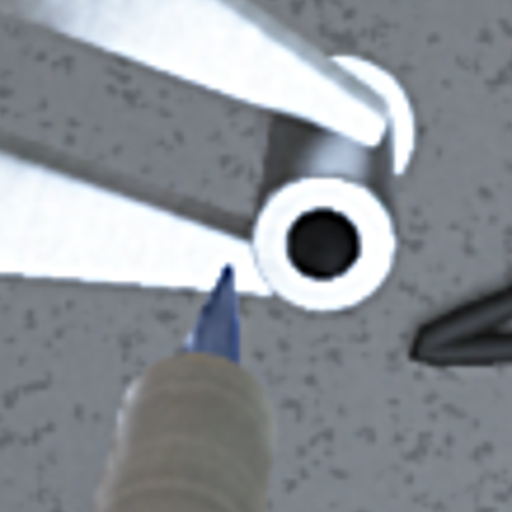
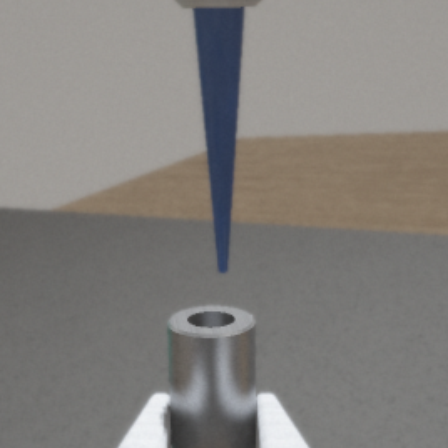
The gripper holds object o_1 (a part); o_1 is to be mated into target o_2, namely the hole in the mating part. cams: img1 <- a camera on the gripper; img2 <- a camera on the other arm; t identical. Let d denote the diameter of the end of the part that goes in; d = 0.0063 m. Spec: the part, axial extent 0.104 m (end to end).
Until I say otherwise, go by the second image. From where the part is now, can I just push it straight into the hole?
Not yet. Move the part 2 mm left and 7 mm away from the camera. Then slide it straight in.
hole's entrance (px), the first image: (323, 244)
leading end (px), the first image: (228, 270)
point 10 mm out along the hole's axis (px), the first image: (319, 282)
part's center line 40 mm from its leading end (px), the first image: (190, 460)
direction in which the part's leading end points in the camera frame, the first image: [0.09, -0.35, 0.93]
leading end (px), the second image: (222, 271)
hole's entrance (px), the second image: (211, 319)
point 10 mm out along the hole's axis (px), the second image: (209, 250)
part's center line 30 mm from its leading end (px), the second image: (219, 32)
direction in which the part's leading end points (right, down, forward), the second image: [0.02, 0.96, 0.29]
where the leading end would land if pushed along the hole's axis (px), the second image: (224, 337)
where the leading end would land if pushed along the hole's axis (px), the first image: (235, 236)
